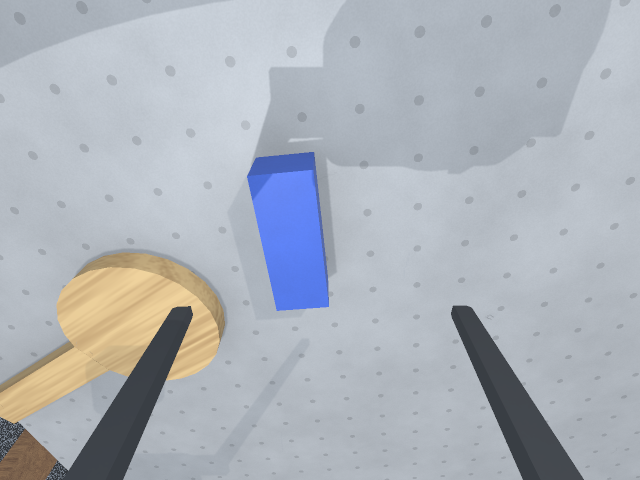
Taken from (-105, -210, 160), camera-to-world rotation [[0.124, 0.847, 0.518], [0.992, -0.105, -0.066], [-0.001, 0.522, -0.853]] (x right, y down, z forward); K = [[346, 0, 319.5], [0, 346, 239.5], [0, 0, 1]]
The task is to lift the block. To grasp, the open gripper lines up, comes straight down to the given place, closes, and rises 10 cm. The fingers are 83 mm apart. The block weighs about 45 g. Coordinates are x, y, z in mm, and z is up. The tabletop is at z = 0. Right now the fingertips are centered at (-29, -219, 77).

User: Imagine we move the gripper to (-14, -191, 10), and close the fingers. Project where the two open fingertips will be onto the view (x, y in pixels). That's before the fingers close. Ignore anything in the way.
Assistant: (297, 233) and (462, 232)

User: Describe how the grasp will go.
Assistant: A finger hits the block on the way in.
